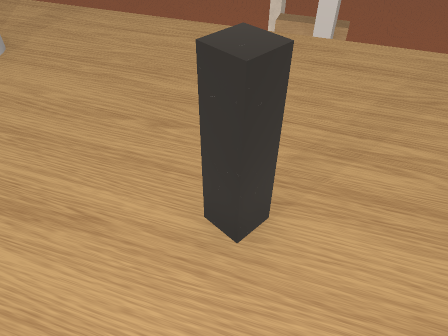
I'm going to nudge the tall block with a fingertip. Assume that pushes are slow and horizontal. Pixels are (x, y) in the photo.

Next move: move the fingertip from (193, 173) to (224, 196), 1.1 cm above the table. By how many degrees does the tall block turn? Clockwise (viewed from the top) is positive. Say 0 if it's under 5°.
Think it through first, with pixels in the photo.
In the photo, it goes mostly right.
The center of mass is at (239, 147). Projected to the push's height, it's at (236, 206).
The push's line passes through the center of mass.
Pushing right, through the center of mass, slides it with almost no turn.
Answer: 0
